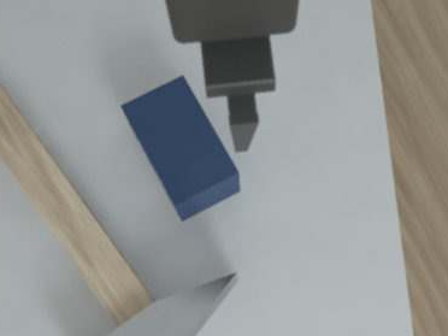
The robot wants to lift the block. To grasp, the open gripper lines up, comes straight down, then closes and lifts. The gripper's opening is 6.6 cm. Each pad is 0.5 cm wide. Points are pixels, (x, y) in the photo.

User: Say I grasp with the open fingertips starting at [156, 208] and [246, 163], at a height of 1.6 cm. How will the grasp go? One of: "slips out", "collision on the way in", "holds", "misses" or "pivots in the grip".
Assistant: holds
